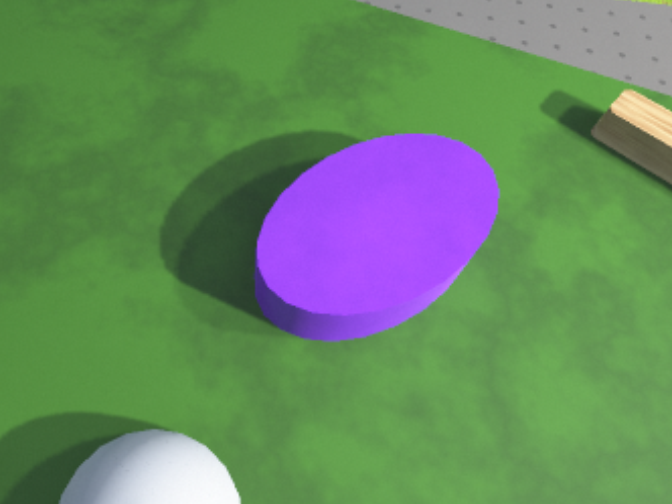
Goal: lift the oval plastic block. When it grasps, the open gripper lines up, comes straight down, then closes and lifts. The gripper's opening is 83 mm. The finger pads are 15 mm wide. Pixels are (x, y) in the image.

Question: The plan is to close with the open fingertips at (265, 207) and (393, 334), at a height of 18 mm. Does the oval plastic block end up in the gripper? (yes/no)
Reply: yes
